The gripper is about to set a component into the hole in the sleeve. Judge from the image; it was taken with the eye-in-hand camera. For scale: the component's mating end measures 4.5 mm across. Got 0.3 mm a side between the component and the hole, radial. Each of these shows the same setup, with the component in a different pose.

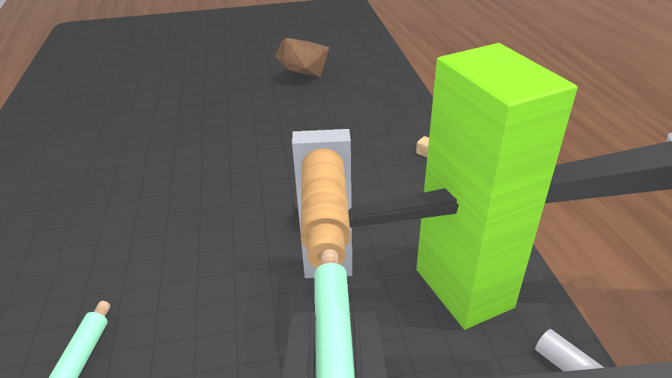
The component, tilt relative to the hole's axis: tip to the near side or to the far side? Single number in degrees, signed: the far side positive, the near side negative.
0.0
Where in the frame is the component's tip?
(329, 254)

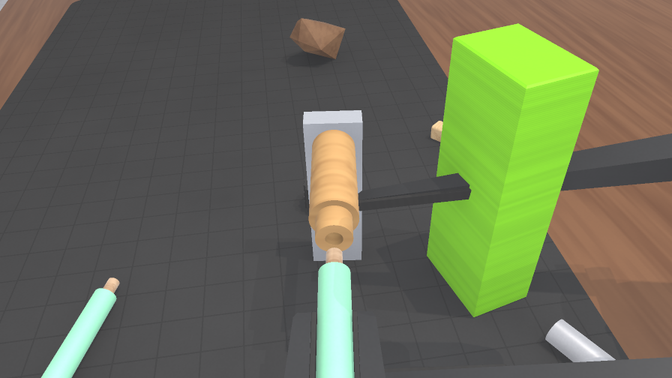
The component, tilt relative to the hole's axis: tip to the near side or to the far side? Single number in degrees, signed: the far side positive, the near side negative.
0.0
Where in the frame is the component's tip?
(334, 253)

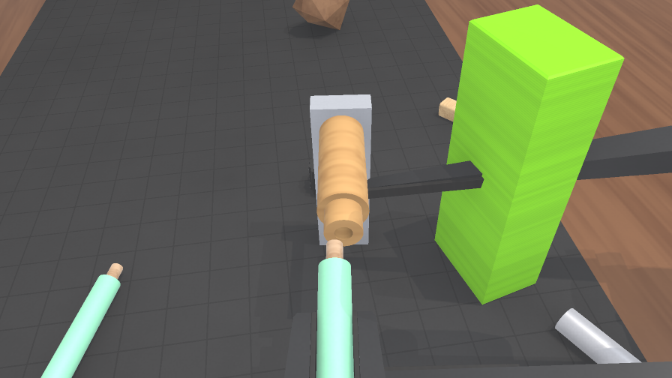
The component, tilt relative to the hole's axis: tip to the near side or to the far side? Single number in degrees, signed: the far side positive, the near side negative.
-5.5
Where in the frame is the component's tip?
(334, 244)

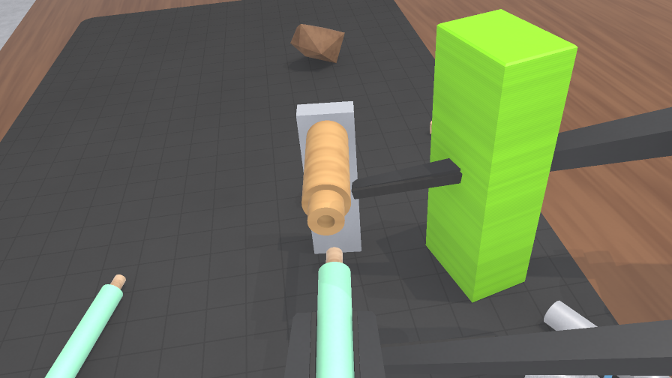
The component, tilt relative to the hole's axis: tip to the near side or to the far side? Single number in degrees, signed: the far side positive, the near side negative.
-2.0
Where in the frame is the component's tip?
(334, 252)

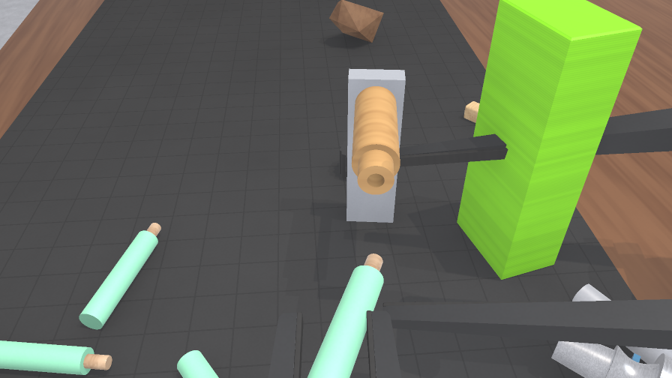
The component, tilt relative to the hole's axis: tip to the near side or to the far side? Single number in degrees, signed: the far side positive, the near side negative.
3.9
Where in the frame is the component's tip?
(375, 259)

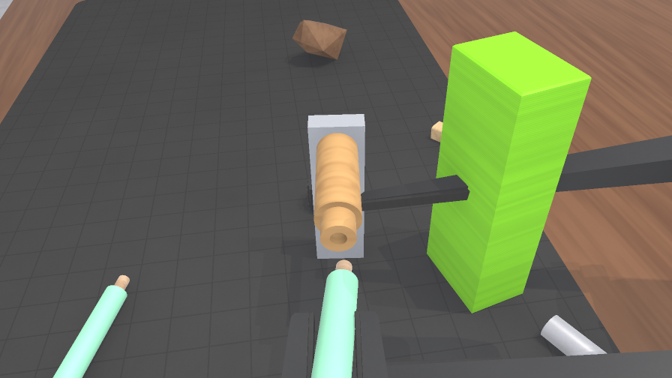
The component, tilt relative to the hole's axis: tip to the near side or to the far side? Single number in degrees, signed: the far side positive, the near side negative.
12.5
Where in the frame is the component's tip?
(344, 266)

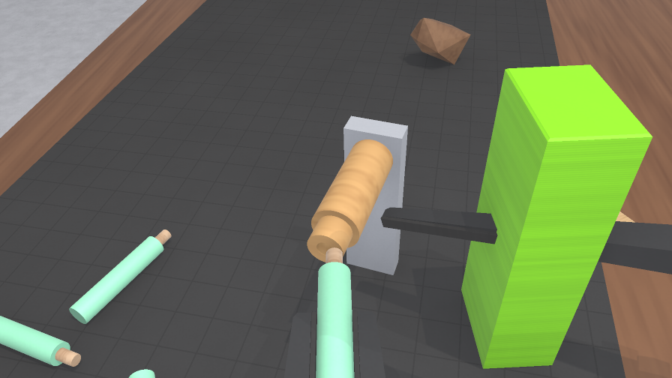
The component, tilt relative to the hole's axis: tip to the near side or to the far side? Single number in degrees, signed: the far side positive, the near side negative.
8.0
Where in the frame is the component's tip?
(334, 253)
